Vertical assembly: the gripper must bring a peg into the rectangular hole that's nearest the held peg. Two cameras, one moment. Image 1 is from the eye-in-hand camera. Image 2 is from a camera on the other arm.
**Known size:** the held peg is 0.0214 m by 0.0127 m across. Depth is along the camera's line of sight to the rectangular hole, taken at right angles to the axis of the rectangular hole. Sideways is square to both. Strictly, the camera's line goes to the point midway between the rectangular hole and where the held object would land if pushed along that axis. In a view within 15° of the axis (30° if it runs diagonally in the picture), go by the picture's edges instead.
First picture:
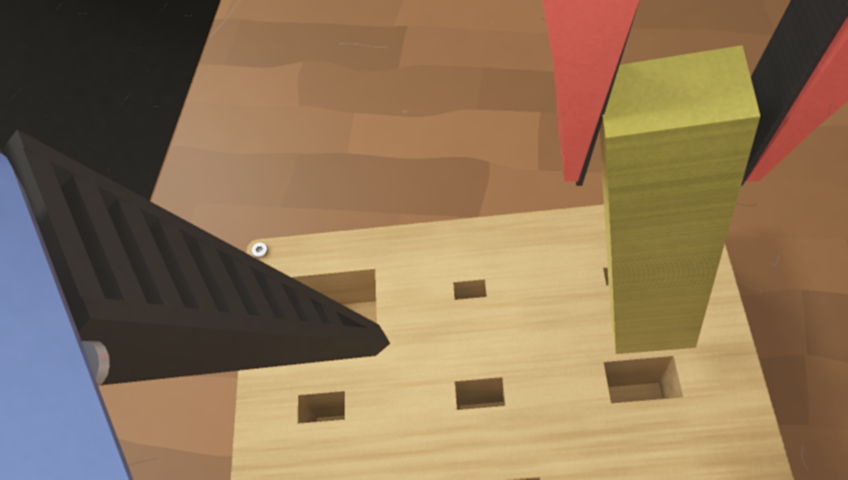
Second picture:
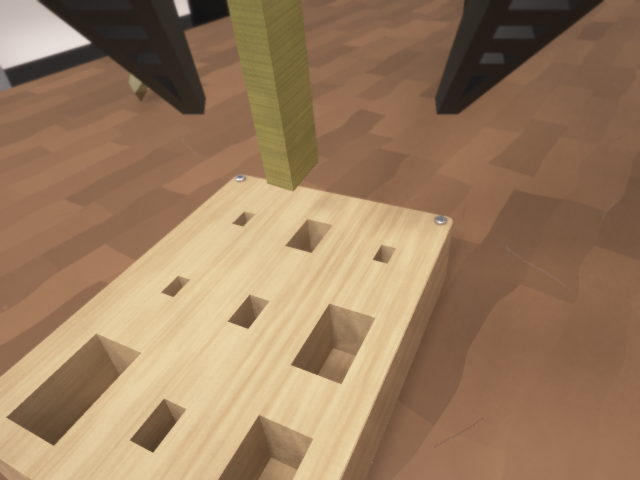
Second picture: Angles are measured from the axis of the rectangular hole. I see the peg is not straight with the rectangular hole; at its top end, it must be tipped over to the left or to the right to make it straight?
It must be tipped to the right.
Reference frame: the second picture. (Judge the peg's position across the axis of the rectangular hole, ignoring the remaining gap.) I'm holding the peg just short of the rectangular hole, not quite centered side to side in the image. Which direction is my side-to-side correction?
Rightward.
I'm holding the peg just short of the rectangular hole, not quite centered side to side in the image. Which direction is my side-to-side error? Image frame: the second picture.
Leftward.
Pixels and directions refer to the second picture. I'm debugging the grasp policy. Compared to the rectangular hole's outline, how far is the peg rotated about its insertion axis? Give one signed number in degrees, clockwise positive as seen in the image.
3°
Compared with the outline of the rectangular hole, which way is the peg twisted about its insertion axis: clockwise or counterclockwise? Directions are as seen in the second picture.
It's twisted clockwise.
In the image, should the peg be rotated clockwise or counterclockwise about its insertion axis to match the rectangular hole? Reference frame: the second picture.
counterclockwise
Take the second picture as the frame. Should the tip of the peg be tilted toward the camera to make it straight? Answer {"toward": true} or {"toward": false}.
{"toward": true}
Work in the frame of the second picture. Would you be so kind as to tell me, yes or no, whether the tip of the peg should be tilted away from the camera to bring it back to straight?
No
